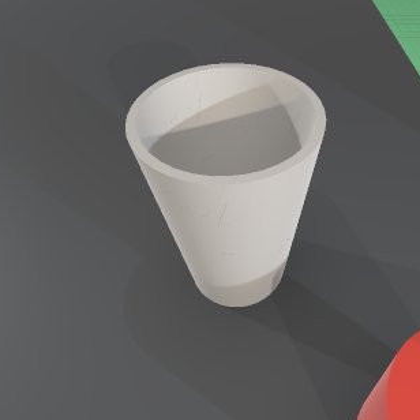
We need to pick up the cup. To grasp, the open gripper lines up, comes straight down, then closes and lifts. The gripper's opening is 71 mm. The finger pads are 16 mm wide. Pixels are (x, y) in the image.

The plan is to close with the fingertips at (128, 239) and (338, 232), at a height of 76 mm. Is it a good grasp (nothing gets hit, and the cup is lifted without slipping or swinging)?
No
